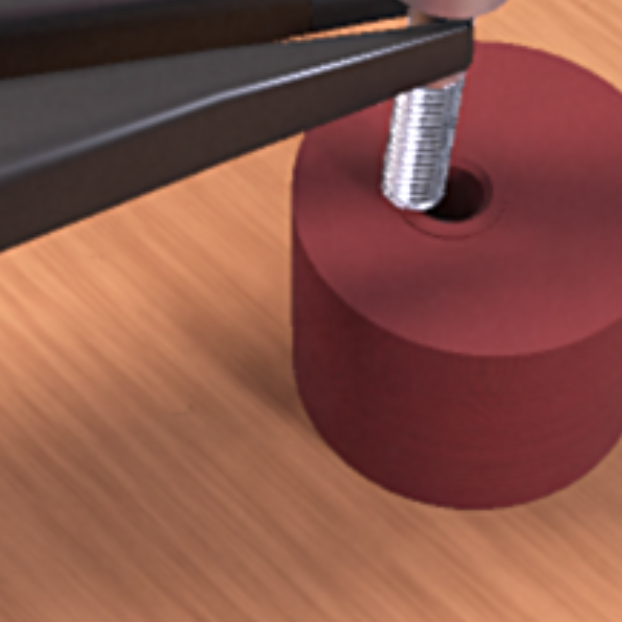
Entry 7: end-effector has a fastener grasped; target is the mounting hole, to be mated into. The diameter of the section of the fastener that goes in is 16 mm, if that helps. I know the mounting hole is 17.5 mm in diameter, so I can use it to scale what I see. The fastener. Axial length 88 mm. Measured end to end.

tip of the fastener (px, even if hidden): (412, 187)
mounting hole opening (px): (450, 189)
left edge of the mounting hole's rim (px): (415, 186)
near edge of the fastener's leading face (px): (410, 208)
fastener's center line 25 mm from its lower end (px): (424, 117)
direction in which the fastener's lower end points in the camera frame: [-0.11, 0.72, 0.69]
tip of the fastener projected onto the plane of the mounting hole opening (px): (412, 191)
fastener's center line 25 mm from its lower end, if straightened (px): (416, 126)
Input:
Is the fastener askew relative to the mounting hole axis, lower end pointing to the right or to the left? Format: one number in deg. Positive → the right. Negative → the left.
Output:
-4
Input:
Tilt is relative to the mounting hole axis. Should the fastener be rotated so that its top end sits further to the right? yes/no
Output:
no
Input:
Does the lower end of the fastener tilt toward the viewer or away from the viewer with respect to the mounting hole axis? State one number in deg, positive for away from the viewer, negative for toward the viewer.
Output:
-7
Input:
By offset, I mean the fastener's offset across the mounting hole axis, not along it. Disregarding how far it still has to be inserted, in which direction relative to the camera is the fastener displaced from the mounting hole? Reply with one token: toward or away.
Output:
toward
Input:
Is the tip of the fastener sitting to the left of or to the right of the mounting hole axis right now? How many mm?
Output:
9.5 mm left
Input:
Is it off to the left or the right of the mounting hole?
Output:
left
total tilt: 8°
